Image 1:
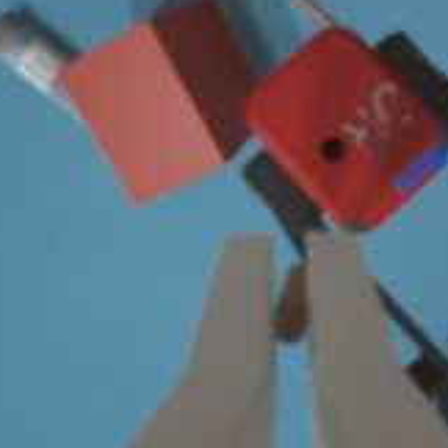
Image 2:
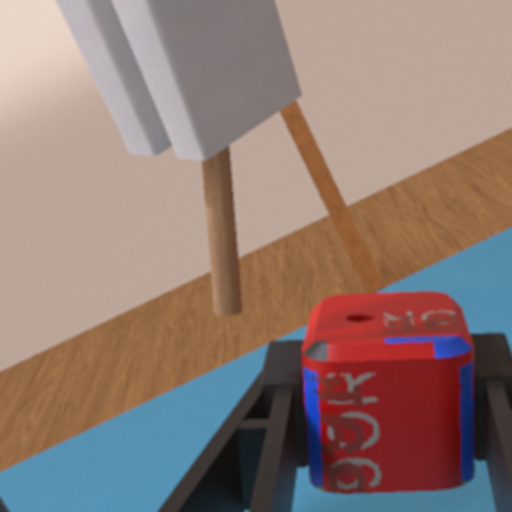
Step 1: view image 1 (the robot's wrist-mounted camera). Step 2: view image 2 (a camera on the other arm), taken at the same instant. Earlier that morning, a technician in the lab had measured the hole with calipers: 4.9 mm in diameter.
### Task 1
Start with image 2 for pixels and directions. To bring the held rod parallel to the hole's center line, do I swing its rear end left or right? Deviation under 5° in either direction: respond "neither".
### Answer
neither
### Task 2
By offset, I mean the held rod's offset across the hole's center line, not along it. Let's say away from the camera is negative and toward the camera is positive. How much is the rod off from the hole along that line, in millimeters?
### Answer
+10.4 mm
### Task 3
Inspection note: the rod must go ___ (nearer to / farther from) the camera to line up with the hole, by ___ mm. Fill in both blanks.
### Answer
Farther from, 10.4 mm
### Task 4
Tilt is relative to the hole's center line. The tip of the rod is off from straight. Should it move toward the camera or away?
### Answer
away
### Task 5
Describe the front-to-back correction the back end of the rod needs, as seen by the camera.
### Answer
Leaning toward the camera
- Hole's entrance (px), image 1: [333, 149]
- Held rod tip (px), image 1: [298, 275]
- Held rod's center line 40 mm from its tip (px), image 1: [289, 323]
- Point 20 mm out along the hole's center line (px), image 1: [341, 148]
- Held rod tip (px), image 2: [228, 312]
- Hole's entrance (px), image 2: [360, 317]
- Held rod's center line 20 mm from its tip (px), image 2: [218, 184]
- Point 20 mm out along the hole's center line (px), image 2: [355, 200]
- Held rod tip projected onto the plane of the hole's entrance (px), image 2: [231, 343]
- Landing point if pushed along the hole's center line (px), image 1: [298, 270]
